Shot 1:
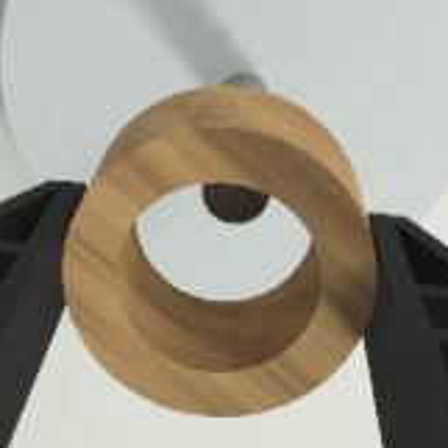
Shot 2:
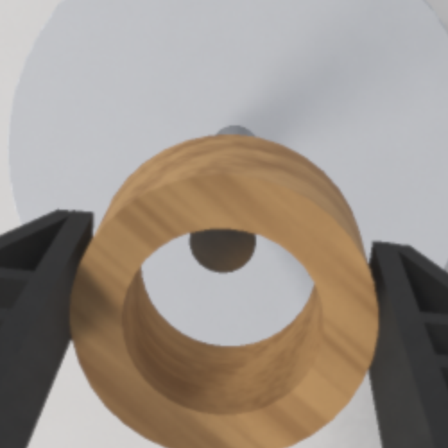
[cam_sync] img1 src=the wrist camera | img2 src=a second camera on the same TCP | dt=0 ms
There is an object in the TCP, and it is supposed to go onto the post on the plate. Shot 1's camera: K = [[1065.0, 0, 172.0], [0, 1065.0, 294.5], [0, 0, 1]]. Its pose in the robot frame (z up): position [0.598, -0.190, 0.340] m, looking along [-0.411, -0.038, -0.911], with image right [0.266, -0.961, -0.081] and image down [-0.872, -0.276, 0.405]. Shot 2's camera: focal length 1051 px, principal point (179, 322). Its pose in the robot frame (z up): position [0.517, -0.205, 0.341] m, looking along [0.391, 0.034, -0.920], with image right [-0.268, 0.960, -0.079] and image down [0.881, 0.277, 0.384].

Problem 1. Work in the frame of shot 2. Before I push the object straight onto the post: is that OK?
Yes. It's lined up and straight, so slide it straight on.
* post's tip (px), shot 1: (235, 192)
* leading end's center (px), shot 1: (224, 219)
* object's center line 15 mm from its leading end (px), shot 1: (219, 270)
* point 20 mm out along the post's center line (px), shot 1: (230, 252)
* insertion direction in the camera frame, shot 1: [0.08, -0.40, 0.91]
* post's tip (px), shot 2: (222, 241)
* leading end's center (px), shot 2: (228, 265)
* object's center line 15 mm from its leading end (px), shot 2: (223, 314)
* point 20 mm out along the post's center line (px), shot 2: (214, 300)
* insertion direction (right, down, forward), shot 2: [0.08, -0.38, 0.92]
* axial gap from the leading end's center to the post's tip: 9.5 mm
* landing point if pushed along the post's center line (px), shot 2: (231, 240)
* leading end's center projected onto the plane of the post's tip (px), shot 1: (227, 193)
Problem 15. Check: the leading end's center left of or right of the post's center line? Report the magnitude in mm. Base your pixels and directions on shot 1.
left, 1.0 mm
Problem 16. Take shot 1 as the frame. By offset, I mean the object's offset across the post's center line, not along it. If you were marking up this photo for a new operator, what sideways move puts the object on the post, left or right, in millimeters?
Right, 1.0 mm
